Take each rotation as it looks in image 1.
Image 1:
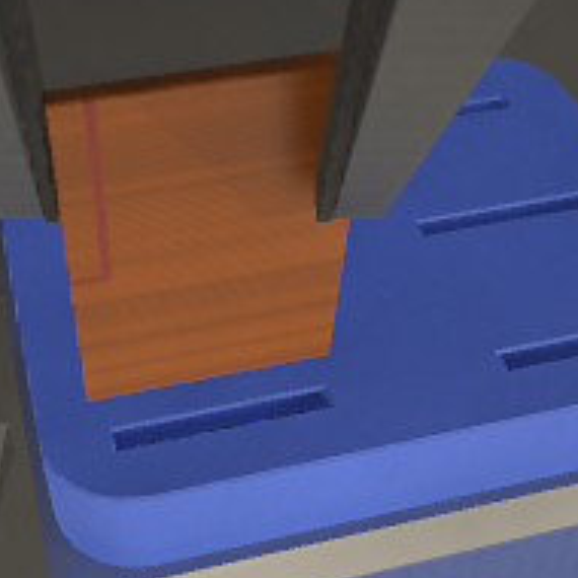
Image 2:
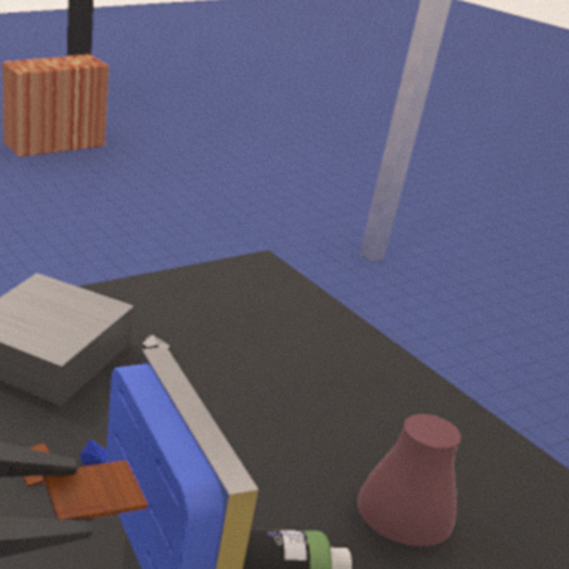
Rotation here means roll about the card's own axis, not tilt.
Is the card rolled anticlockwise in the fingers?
Yes
